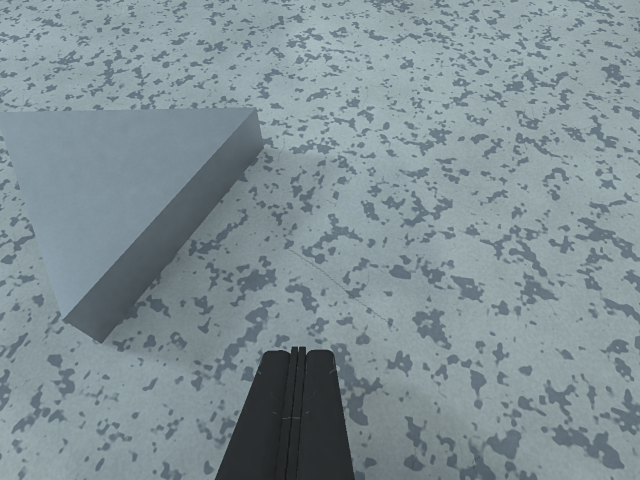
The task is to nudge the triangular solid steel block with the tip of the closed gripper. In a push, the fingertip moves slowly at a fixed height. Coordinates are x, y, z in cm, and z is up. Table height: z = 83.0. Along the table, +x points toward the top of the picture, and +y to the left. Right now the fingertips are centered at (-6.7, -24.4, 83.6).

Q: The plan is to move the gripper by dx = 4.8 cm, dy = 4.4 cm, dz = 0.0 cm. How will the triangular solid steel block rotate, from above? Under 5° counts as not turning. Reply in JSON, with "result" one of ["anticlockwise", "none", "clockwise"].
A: {"result": "none"}

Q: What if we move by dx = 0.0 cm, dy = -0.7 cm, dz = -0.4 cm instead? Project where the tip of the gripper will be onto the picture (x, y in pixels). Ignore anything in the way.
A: (331, 378)

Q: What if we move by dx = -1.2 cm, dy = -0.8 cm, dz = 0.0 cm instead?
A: (338, 438)
